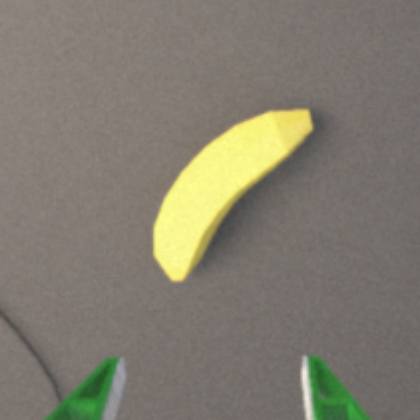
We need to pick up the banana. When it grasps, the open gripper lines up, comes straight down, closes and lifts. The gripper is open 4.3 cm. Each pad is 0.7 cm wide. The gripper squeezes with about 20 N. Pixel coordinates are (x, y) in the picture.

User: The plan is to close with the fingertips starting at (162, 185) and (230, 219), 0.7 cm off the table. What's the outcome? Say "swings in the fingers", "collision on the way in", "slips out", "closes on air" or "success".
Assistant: success
